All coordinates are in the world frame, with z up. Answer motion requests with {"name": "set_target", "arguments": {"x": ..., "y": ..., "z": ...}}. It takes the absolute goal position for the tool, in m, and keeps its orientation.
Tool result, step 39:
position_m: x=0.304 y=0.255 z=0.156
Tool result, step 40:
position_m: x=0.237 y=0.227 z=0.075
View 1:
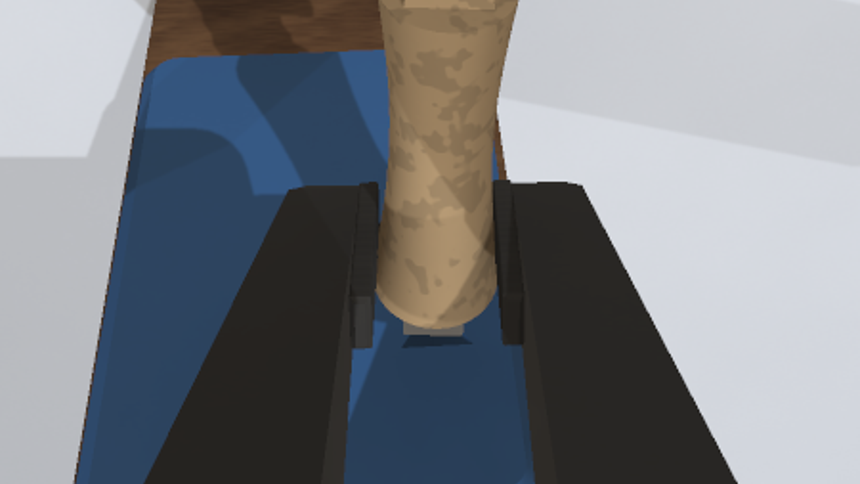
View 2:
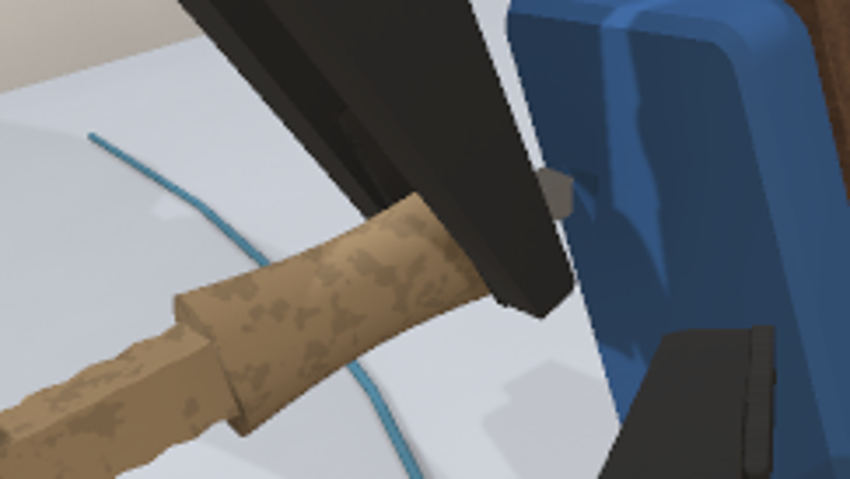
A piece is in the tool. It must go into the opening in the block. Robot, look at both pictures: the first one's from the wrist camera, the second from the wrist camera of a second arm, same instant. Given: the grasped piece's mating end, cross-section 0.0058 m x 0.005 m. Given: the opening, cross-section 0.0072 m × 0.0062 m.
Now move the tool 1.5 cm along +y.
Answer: {"name": "set_target", "arguments": {"x": 0.237, "y": 0.242, "z": 0.075}}

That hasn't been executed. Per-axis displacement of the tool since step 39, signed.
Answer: x=-0.067 y=-0.028 z=-0.081
